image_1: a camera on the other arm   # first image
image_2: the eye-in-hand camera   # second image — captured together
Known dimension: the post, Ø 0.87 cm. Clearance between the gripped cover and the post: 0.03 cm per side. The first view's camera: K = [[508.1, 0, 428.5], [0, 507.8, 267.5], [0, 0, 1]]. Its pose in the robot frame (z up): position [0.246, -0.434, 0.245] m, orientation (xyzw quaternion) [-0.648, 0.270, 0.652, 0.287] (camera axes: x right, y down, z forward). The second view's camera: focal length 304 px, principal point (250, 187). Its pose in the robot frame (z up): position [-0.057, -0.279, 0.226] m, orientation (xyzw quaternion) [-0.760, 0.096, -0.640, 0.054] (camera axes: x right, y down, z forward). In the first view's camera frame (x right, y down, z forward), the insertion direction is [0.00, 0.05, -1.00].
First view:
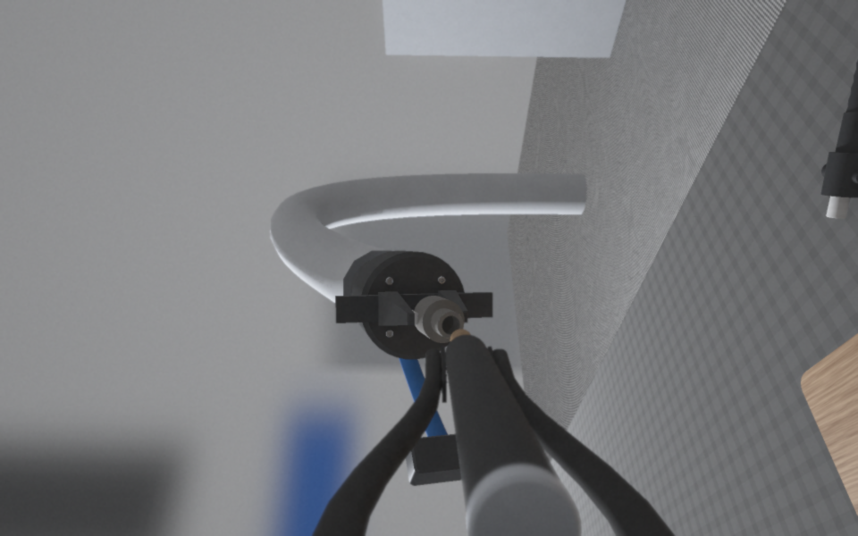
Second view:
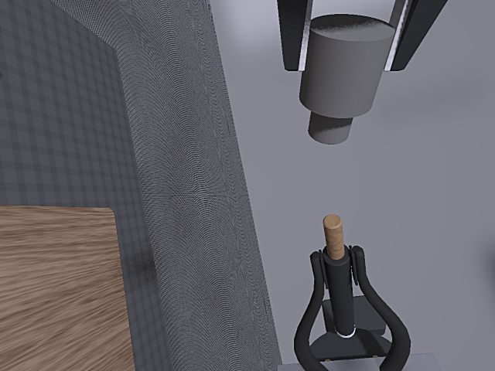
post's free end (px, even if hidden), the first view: (461, 339)
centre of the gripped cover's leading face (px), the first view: (451, 325)
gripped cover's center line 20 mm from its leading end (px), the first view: (439, 319)
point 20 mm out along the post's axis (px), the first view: (458, 330)
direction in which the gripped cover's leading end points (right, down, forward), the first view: [0.25, 0.05, -0.97]
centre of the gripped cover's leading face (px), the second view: (327, 133)
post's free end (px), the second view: (332, 220)
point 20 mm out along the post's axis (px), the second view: (328, 191)
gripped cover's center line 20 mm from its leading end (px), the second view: (339, 77)
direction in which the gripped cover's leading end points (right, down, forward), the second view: [0.00, 0.71, 0.70]
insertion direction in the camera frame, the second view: [0.25, 0.69, 0.68]
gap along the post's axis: 51.9 mm
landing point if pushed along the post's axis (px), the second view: (337, 224)
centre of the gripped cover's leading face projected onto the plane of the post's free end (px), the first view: (456, 346)

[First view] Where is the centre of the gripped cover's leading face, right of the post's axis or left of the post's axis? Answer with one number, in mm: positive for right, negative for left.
-1.7

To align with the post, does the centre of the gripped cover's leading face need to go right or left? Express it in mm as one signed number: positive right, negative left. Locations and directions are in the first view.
1.7

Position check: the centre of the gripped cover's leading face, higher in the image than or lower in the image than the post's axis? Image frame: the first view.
lower

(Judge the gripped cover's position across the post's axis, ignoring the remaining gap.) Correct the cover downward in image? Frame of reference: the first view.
No

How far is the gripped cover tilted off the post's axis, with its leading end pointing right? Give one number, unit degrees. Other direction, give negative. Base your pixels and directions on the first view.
15

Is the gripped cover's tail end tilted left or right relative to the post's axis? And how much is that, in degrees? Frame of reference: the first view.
15° left

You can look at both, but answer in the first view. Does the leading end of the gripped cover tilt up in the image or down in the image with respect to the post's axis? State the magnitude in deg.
0°

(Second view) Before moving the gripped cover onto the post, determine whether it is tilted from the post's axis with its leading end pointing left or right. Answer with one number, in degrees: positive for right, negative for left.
-15

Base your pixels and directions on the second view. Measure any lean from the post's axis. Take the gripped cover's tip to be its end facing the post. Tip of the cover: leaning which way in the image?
Left
